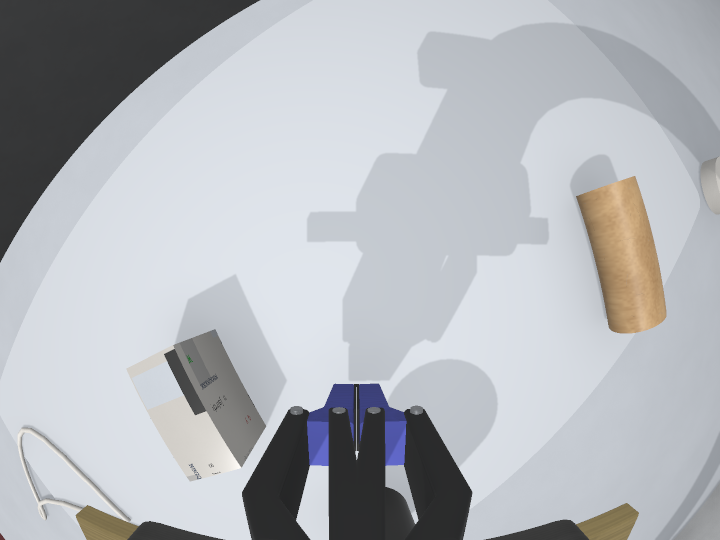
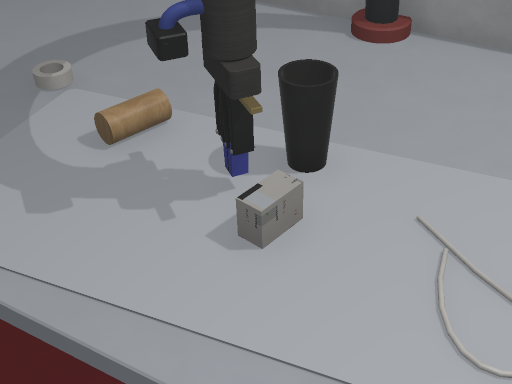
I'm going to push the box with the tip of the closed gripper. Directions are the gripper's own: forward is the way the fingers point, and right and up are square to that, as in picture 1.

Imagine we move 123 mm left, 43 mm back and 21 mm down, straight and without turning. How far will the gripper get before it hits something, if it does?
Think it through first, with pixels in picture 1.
Path of the gripper's tip: (356, 402) to (93, 446)
Height above the table: 21 mm to 63 mm
After 46 mm, a finger hits the box at (204, 472).
Answer: About 46 mm

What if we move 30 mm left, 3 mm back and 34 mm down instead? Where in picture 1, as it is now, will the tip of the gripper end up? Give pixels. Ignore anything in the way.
(297, 463)
